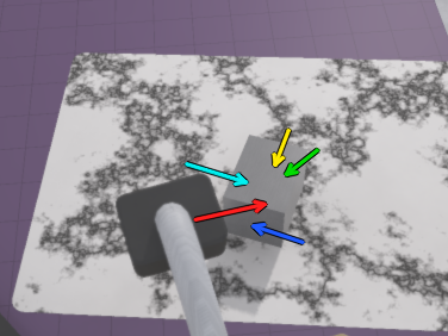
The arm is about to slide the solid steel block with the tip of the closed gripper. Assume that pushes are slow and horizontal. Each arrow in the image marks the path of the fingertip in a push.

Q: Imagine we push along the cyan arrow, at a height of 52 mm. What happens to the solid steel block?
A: It slides, and turns counterclockwise by about 30° (seen from above).
